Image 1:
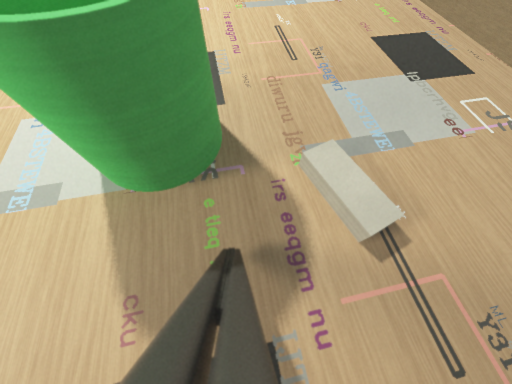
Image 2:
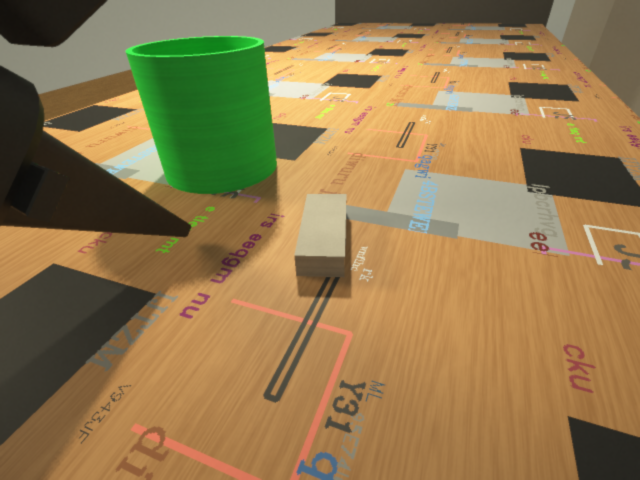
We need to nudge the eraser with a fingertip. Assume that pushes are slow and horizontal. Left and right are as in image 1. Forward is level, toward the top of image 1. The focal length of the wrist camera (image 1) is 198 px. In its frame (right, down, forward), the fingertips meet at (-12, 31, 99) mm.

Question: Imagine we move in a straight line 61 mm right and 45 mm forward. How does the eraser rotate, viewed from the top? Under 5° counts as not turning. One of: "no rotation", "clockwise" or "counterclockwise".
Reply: clockwise
